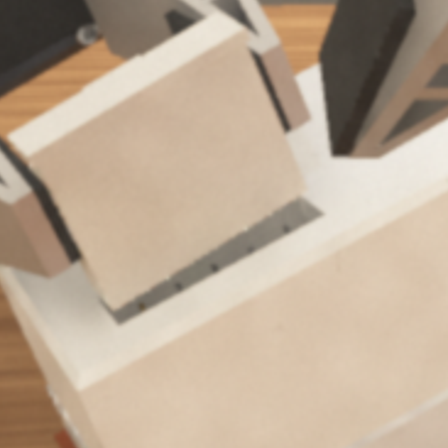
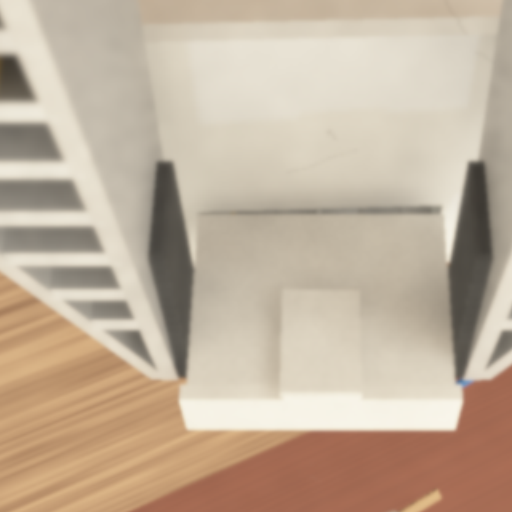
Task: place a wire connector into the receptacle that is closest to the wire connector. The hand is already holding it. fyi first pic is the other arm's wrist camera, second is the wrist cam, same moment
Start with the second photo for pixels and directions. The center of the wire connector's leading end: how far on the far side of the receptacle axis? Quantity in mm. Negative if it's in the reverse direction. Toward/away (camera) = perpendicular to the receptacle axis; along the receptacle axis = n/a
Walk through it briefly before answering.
The second photo: leading end at (321, 230), receptacle at (319, 227)
The first photo: leading end at (200, 240), receptacle at (210, 256)
Let g be the gap along the axis, d the offset away from the second photo's camera, and s the offset to the right in the second photo
s ≈ 0.2 mm
In the second photo it looks 0.4 mm out along the axis: 0.83 g + 0.55 d = 0.4
In the first photo it looks 2.7 mm out along the axis: 0.85 g - 0.5 d + 0.15 s = 2.7
Solving: g = 1.9 mm, d = -2.1 mm
Final answer: -2.1
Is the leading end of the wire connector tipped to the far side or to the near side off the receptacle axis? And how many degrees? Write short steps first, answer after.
Leading end at (321, 230)
20 mm back along its center line: (321, 360)
If it were straight, that would be at (329, 360)
The difference has a component of 0.0 px to the near side
At about 3.49 px/mm, that's 0.0 / 3.49 = 0.0 mm
Its back end leans asin(0.0 / 20) = 0° that way
Final answer: 0 degrees
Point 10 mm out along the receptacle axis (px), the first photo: (187, 199)
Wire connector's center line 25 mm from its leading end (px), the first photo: (132, 97)
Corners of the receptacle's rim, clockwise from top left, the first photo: (96, 298), (296, 191), (326, 214), (118, 326)
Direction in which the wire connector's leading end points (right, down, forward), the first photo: [0.42, 0.83, 0.37]
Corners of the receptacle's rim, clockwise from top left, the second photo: (196, 212), (442, 205), (435, 241), (201, 248)
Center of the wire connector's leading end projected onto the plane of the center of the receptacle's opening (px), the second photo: (320, 218)
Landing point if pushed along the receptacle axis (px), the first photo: (204, 250)
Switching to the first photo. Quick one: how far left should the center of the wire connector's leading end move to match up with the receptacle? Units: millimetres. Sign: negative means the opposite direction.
-0.5
